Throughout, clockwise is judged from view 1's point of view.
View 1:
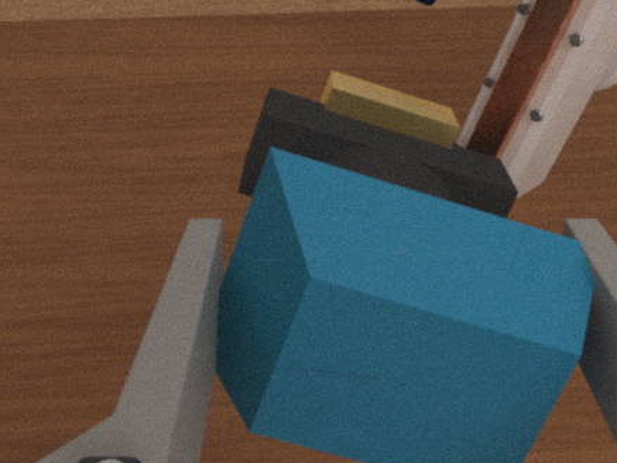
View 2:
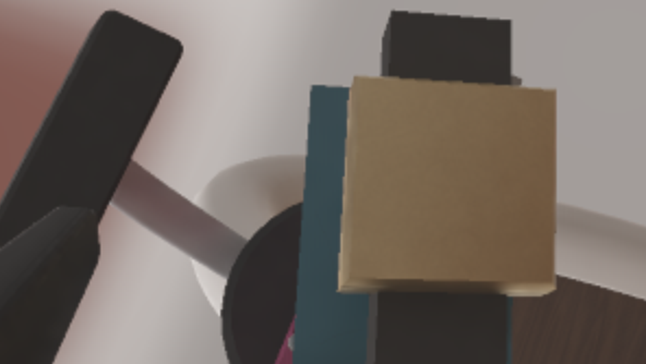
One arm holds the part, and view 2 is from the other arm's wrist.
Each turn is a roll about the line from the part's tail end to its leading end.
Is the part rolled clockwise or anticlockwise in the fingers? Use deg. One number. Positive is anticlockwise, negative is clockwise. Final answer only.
-18.7
